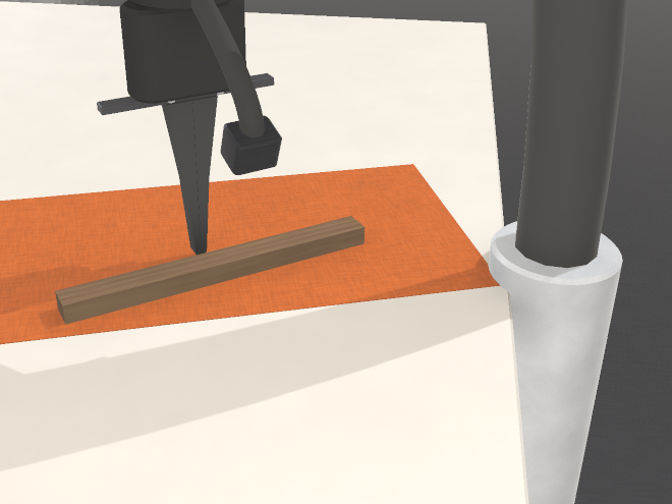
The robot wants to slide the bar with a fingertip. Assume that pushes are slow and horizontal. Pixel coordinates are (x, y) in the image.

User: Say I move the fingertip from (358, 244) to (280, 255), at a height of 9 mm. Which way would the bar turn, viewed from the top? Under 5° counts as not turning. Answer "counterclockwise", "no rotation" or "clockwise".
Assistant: no rotation
